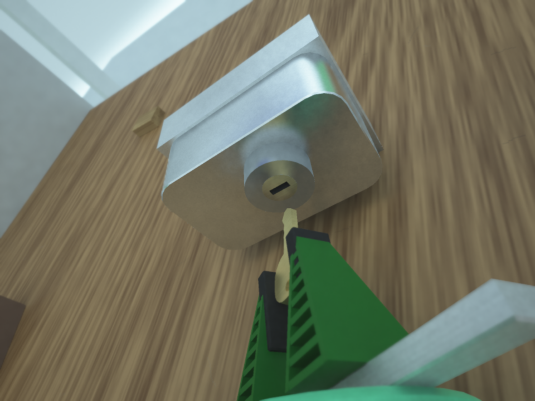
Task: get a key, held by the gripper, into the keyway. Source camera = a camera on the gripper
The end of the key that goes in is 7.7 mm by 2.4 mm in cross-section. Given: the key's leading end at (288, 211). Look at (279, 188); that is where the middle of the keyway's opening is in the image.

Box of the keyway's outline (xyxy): [269, 181, 290, 194]
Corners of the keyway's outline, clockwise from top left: (269, 190), (286, 181), (290, 185), (273, 194)
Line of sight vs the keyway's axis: 43°
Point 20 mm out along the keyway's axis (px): (284, 227)
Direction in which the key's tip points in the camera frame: [0.01, -0.63, 0.78]
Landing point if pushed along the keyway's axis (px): (287, 203)
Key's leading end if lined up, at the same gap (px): (280, 196)
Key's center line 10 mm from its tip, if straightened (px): (291, 230)
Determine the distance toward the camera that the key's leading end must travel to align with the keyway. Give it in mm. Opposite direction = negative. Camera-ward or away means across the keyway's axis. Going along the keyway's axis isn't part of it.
9
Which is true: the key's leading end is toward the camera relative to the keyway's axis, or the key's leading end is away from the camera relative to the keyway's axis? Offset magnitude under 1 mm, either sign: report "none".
Away
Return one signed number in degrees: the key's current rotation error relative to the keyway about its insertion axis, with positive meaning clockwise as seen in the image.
-29
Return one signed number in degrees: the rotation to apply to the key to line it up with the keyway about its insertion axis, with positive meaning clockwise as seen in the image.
29
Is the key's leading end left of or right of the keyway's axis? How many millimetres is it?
Right, 2 mm
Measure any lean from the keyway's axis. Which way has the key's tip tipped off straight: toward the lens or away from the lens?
Away from the lens, by 7°.
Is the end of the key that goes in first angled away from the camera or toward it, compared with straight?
away
